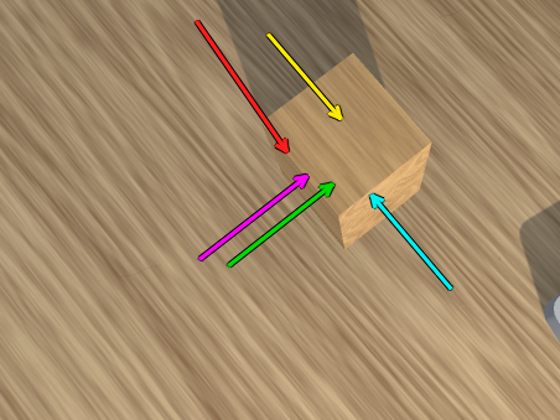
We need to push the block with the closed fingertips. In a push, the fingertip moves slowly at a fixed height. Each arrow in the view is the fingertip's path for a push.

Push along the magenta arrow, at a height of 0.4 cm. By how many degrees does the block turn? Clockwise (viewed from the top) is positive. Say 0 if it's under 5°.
27
